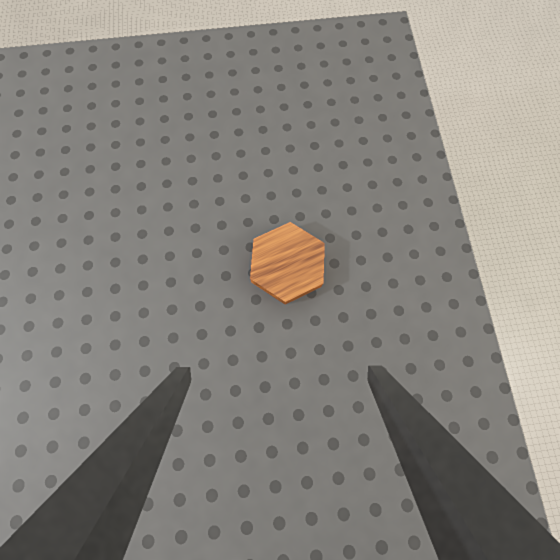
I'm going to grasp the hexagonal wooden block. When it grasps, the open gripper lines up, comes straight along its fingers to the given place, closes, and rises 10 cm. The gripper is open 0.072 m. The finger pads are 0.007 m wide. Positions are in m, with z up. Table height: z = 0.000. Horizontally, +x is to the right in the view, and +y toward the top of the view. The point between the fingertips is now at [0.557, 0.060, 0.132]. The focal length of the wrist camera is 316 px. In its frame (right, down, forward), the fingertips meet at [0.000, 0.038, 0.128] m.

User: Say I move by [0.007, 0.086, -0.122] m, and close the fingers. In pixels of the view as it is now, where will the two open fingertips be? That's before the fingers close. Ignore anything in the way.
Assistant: [245, 260] and [330, 259]

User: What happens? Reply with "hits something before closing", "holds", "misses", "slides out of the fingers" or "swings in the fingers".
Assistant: holds

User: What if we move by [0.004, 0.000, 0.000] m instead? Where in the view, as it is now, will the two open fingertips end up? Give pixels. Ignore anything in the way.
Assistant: [200, 372] and [377, 371]

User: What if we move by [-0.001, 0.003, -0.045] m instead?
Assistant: [212, 364] and [343, 363]

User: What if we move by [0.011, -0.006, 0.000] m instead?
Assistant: [217, 388] and [395, 387]

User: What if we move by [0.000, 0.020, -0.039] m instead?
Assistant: [212, 331] and [345, 330]

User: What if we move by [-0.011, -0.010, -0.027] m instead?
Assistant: [182, 392] and [331, 391]

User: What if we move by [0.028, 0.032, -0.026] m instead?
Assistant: [262, 306] and [403, 305]

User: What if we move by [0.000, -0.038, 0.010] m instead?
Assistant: [175, 488] and [382, 487]

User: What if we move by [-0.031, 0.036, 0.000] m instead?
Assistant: [125, 287] and [291, 285]
